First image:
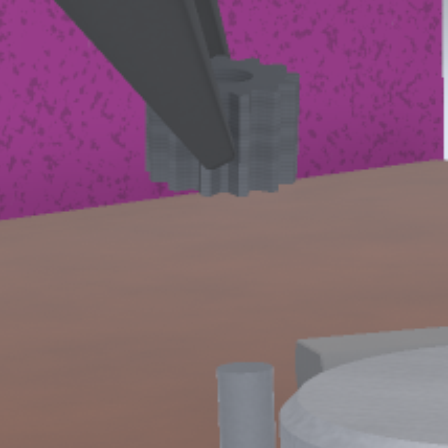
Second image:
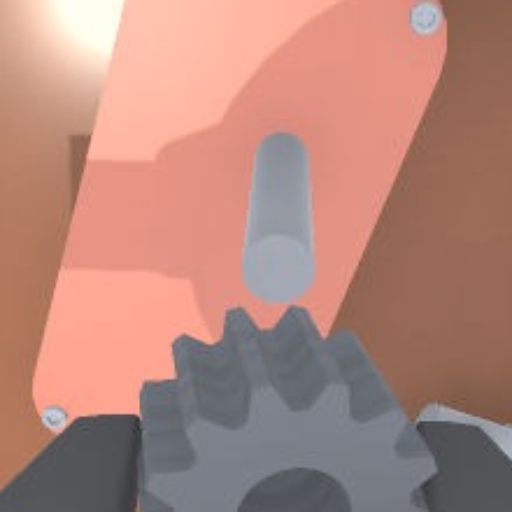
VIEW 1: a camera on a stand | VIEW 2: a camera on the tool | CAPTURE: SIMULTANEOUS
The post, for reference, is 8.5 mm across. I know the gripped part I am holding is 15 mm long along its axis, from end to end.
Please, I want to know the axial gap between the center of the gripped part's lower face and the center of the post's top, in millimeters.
29.3 mm
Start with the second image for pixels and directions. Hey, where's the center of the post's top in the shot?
[278, 270]
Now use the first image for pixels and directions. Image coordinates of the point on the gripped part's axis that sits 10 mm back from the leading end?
[222, 108]
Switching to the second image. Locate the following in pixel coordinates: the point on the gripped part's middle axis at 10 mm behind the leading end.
[282, 483]
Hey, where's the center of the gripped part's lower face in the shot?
[263, 422]
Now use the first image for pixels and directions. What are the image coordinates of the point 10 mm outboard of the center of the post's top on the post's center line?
[242, 302]
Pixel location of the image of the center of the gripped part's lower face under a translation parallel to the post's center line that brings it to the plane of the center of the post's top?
[229, 366]
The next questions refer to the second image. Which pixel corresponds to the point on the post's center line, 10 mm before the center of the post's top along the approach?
[277, 306]
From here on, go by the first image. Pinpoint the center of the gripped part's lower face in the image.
[222, 173]
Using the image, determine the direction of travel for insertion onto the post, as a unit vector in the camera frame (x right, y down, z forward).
[0.02, 0.96, 0.28]
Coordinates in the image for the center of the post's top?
[244, 367]
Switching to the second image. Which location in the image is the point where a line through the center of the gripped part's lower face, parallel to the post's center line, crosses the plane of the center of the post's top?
[269, 288]
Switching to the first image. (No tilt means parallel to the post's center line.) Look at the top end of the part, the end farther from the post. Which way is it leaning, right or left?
Right
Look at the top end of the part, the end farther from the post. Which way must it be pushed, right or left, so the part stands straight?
Left
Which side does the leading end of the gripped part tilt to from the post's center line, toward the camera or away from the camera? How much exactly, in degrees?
Away, 10.7°
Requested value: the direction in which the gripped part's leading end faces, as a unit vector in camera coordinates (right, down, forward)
[-0.04, 0.89, 0.45]
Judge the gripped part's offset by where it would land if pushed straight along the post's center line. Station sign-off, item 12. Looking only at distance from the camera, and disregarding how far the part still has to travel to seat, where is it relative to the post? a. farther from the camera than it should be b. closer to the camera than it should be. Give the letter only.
a
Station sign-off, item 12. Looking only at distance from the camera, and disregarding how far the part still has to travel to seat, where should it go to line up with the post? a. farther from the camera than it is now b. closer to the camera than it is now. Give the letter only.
b
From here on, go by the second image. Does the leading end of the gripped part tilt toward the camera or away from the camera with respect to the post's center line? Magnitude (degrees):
Away, 3.9°
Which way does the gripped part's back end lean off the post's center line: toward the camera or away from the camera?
Toward
